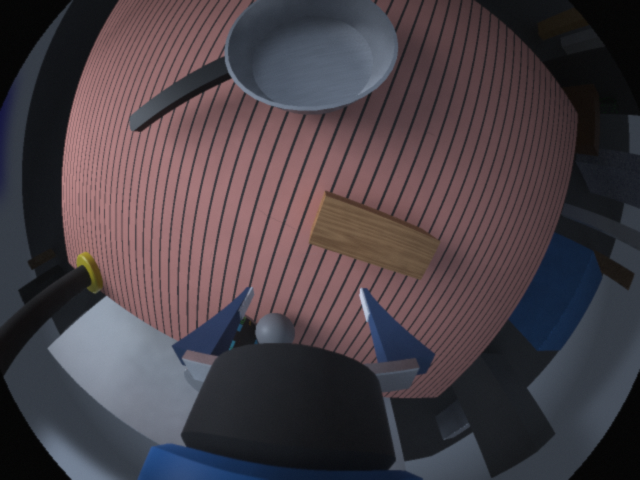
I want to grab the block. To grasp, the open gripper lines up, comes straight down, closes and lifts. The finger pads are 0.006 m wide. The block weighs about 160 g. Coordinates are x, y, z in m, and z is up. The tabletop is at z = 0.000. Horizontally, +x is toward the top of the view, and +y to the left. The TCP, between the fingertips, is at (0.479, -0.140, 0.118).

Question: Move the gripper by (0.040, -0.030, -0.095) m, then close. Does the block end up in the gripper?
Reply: No.

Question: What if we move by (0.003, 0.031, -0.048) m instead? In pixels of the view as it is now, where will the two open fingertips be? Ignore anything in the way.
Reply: (234, 255) and (311, 256)

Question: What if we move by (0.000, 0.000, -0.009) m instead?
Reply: (257, 283) and (357, 284)
